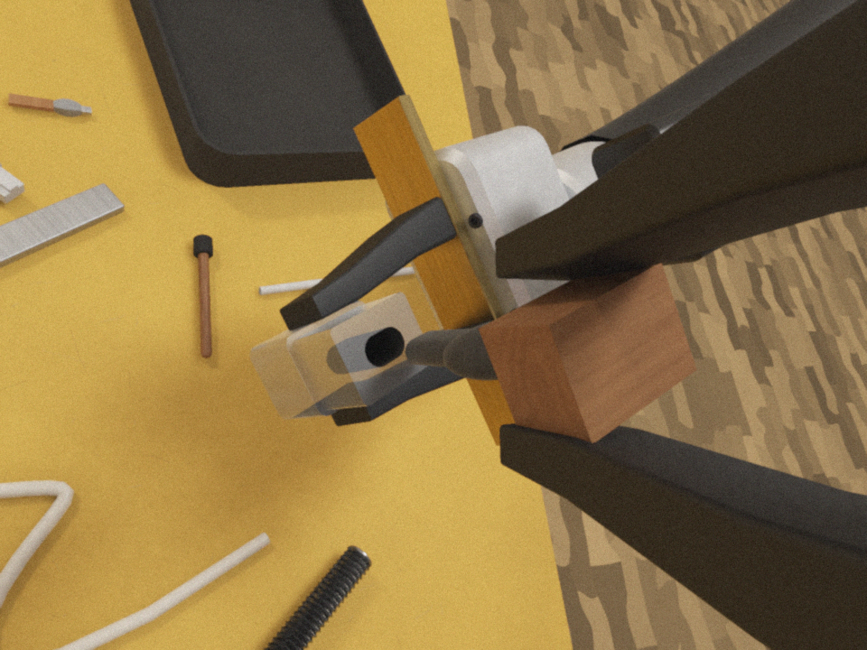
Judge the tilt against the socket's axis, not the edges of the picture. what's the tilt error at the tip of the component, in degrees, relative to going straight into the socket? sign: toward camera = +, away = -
-14°
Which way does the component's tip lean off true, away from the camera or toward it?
Away
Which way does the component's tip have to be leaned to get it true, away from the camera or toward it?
Toward
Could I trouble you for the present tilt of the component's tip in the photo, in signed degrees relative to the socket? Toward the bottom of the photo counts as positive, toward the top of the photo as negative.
-5°
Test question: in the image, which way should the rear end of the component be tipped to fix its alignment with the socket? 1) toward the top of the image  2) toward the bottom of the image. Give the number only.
1
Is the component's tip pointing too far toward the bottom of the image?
No
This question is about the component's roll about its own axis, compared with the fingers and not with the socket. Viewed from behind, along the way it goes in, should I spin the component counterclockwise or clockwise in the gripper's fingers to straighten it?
clockwise
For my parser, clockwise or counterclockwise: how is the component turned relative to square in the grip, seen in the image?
counterclockwise
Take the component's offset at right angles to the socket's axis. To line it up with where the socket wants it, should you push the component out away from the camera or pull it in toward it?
Pull in
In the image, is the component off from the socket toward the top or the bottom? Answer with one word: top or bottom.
bottom
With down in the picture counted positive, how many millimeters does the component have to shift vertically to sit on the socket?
-2.2 mm
